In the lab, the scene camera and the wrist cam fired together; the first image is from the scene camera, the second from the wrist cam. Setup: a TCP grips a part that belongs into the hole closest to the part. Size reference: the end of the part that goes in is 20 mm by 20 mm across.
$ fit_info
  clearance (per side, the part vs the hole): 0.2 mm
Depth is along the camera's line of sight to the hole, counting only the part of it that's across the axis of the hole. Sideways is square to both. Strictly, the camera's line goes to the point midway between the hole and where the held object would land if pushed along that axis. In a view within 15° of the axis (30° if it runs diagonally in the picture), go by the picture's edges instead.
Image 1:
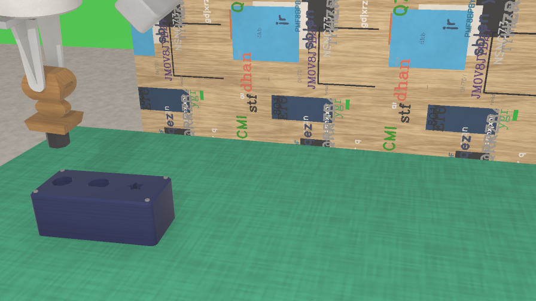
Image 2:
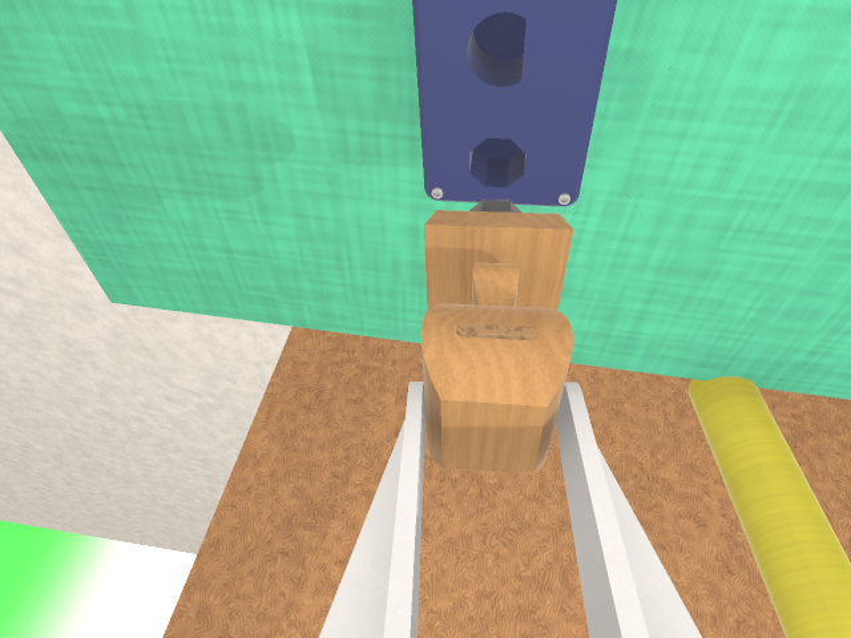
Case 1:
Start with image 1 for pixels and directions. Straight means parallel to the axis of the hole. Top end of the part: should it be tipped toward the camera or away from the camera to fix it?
away
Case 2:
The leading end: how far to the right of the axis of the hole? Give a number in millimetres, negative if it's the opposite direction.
+3
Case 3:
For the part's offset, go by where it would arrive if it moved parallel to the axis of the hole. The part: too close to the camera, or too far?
Too close
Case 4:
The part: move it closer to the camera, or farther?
Farther
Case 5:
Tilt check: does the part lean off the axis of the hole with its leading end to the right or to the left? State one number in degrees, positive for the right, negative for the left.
-1.5
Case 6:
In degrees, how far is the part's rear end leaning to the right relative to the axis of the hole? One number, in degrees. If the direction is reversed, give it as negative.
+1.5
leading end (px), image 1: (58,143)
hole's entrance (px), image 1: (62,181)
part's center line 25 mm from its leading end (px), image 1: (55,120)
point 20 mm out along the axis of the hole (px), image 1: (59,163)
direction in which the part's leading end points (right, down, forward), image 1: [-0.04, 0.89, 0.45]
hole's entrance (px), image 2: (496,163)
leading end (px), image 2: (494,226)
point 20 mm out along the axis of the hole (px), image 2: (493,196)
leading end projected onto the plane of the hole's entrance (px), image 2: (502,152)
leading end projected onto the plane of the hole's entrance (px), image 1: (66,182)
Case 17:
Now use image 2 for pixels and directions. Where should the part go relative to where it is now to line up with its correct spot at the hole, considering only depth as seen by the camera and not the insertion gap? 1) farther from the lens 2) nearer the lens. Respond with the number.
1
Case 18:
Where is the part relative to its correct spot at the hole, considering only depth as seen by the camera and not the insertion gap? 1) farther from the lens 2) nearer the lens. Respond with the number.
2
